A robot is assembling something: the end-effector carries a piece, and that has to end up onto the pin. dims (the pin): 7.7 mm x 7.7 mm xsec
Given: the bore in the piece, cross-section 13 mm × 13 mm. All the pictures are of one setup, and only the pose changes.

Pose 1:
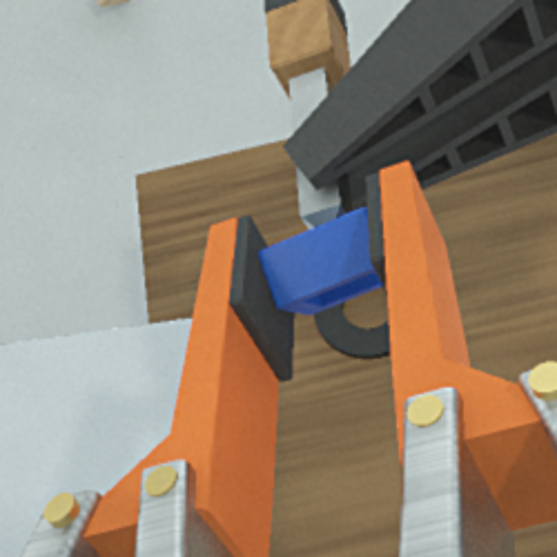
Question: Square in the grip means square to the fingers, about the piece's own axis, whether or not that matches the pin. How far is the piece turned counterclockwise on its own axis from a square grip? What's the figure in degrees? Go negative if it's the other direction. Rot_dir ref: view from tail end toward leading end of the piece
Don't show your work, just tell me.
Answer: -1
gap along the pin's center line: 5.7 mm

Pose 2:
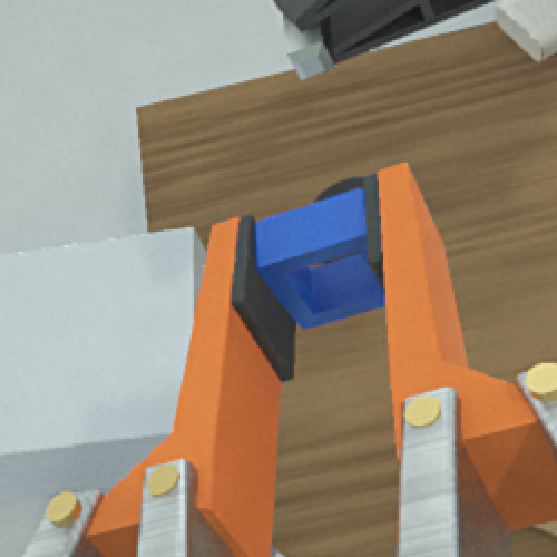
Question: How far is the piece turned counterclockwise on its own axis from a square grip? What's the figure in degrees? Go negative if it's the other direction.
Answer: 0
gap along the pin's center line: 43.6 mm

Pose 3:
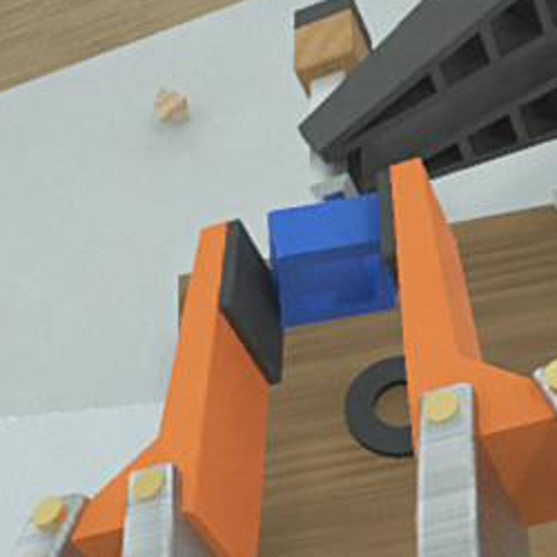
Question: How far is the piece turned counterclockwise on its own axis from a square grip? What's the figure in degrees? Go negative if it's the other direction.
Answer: -22
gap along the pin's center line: 11.7 mm

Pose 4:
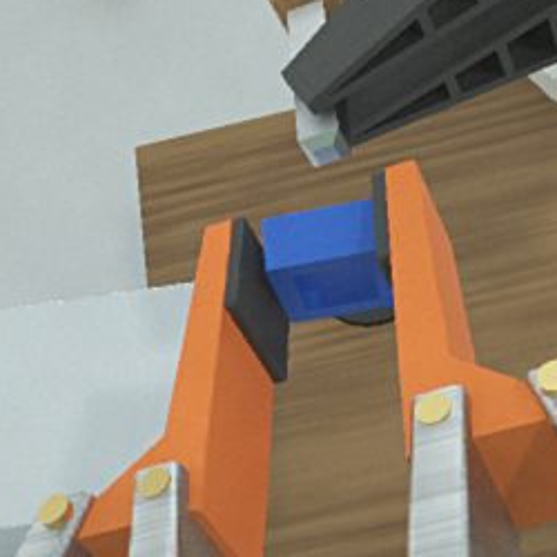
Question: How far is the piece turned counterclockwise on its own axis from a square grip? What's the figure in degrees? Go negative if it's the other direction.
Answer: -10
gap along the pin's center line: 15.5 mm

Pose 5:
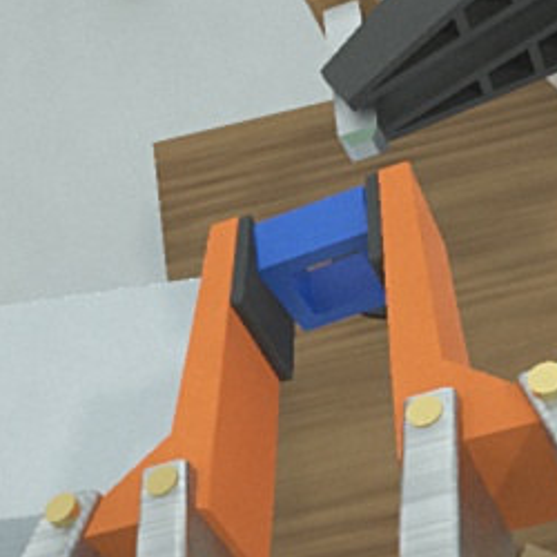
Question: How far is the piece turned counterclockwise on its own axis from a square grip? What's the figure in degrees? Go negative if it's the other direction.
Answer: 0
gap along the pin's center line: 20.5 mm

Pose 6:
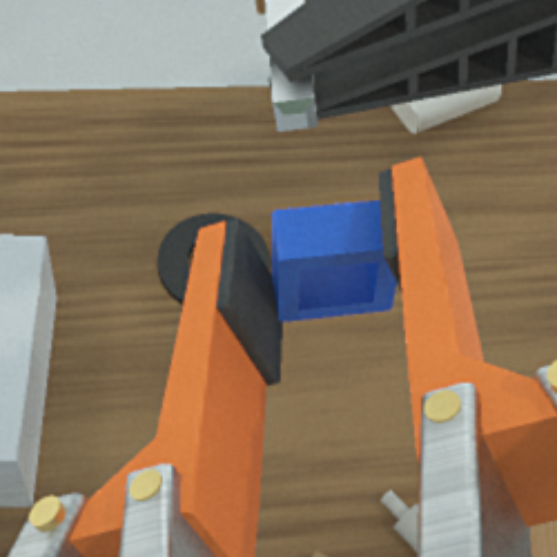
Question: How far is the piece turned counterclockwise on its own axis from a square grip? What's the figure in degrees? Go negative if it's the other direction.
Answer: -24
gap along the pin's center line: 25.7 mm

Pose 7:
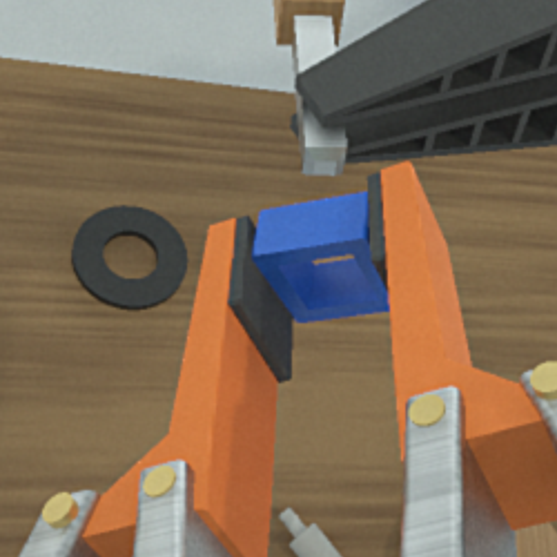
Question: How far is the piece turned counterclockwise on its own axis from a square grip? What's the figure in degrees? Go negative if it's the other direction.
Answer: 0
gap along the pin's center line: 18.5 mm

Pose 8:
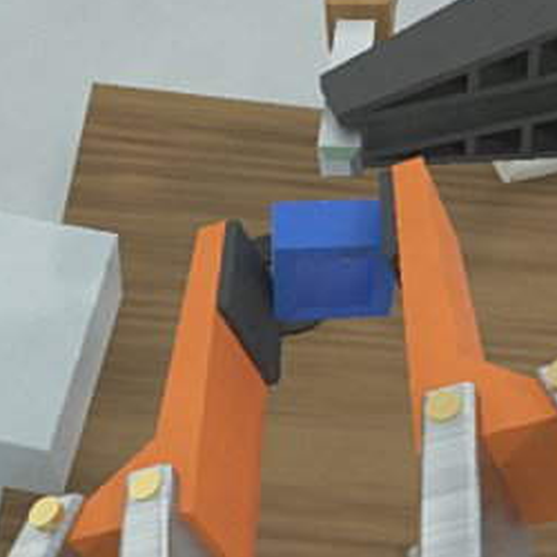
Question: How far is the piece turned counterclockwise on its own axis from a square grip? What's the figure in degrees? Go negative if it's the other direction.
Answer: -24
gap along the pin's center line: 15.2 mm
